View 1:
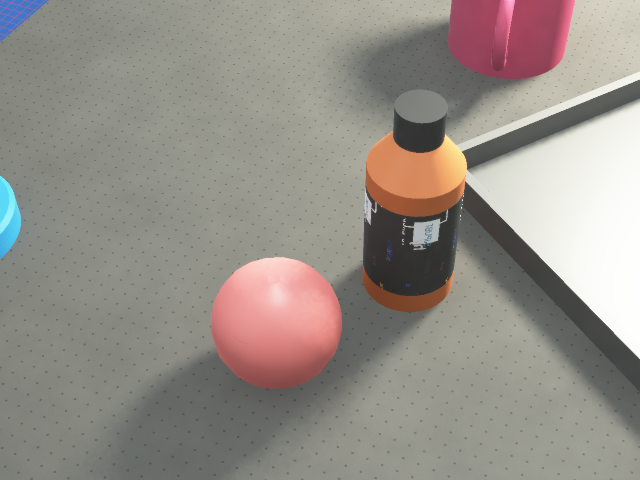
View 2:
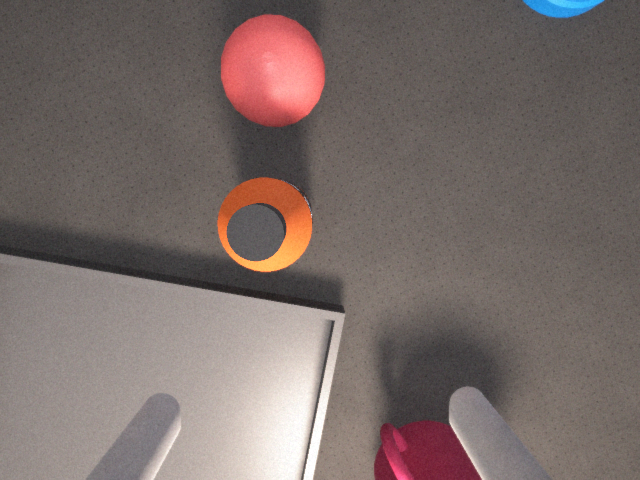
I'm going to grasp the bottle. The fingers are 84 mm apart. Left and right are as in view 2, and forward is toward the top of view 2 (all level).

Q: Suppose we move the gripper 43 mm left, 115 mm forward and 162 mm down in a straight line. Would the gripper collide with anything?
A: No
